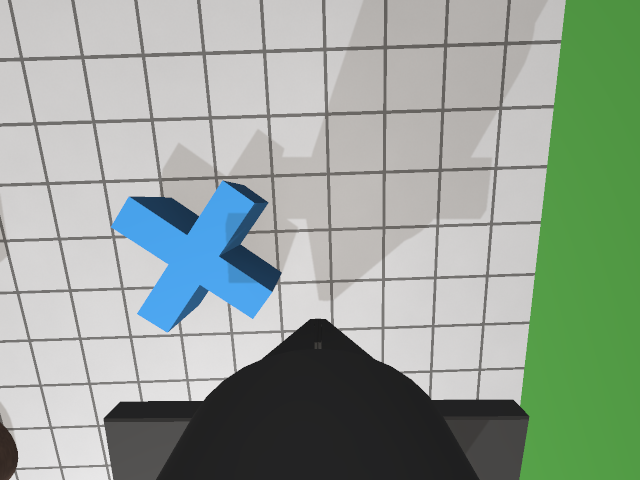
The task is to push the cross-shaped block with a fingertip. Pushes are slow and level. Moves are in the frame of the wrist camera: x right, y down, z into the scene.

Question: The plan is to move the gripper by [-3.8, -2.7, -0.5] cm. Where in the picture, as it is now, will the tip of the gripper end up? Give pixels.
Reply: [243, 273]

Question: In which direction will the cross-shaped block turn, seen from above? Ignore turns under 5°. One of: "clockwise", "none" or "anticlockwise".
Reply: none
